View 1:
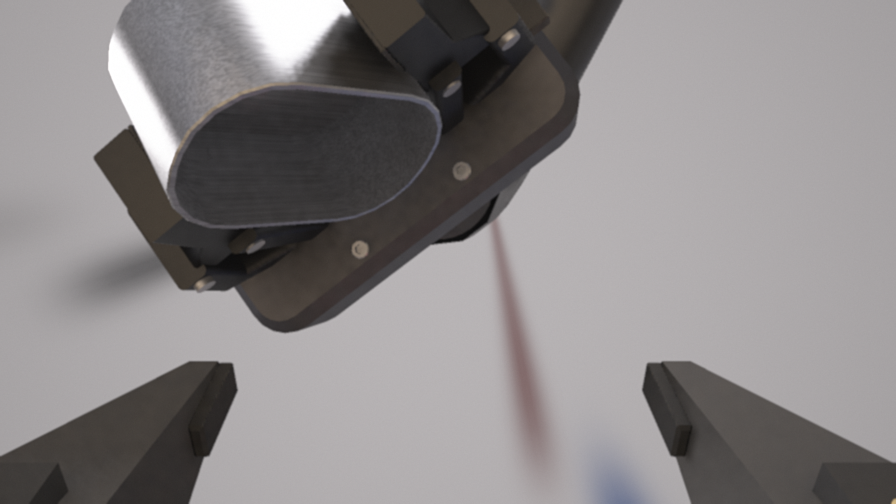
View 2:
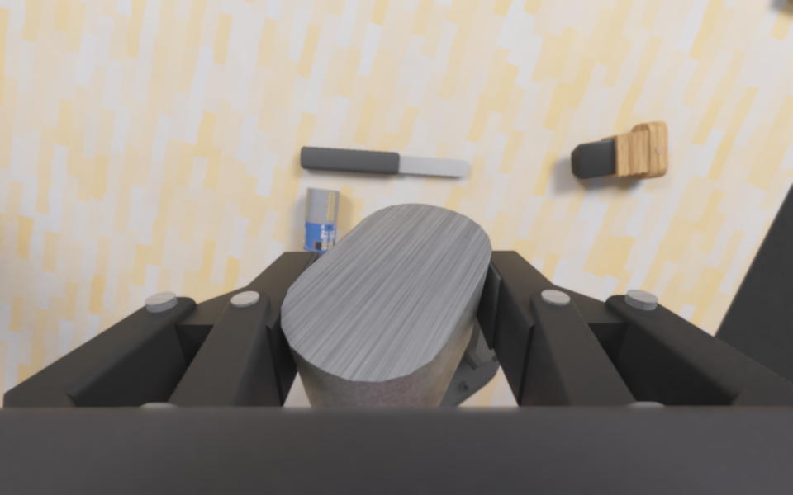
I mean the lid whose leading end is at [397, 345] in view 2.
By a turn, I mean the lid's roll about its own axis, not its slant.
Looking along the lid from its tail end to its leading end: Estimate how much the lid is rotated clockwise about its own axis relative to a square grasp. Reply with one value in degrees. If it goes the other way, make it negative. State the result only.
+30

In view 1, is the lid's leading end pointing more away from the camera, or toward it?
toward
